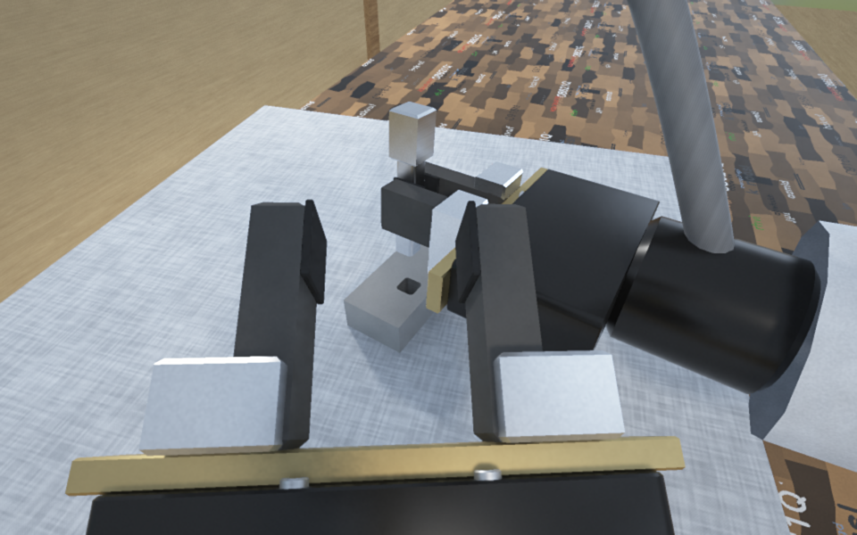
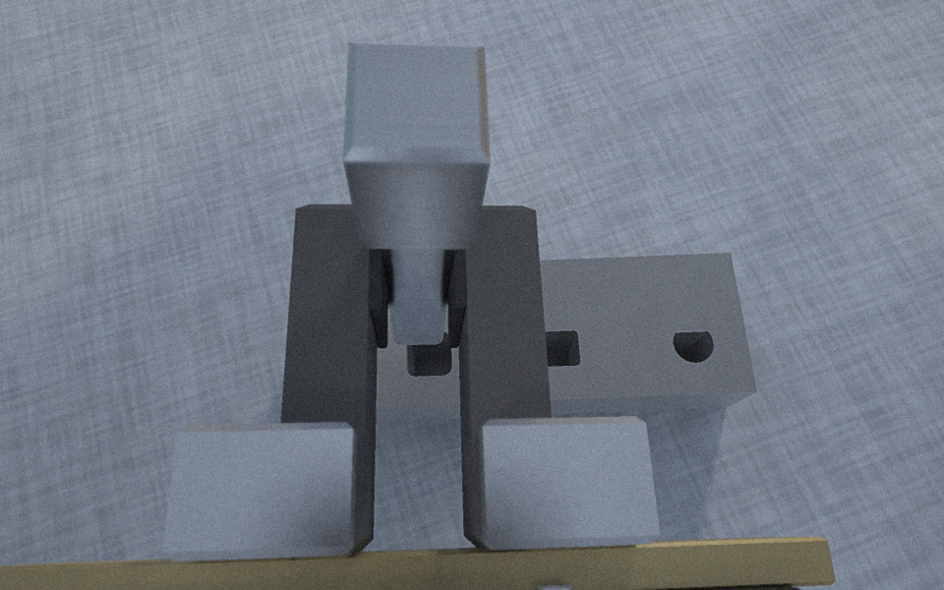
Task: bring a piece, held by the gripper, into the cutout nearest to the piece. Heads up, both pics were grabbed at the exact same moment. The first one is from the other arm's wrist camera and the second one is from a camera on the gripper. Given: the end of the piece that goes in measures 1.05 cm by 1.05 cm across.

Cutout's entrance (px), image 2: [429, 353]

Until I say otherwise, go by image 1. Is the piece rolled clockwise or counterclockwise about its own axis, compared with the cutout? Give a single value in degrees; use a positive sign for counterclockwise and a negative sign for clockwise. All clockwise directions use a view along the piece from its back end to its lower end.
0
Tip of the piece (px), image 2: [418, 320]
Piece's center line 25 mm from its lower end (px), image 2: [417, 275]
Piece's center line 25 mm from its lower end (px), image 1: [409, 207]

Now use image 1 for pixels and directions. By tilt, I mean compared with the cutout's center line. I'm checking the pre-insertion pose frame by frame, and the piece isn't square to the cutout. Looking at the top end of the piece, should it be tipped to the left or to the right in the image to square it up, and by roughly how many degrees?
To the left, about 3°
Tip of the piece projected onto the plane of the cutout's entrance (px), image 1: [409, 286]
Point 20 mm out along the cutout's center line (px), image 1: [408, 259]
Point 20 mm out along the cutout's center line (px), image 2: [421, 330]
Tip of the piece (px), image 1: [408, 249]
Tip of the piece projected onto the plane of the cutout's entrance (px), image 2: [428, 354]

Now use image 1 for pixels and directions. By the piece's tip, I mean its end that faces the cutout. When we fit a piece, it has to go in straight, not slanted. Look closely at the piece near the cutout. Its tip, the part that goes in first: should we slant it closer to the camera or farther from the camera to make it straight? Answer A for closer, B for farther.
B
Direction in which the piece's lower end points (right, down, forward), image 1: [-0.06, 0.80, 0.60]
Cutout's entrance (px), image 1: [408, 286]
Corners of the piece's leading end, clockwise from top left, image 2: [393, 297], [442, 297], [443, 344], [392, 345]
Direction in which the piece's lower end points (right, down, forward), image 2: [-0.08, 0.35, 0.93]
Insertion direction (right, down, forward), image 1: [-0.01, 0.74, 0.67]

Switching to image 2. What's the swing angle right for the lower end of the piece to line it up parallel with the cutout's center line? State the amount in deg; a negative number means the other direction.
5
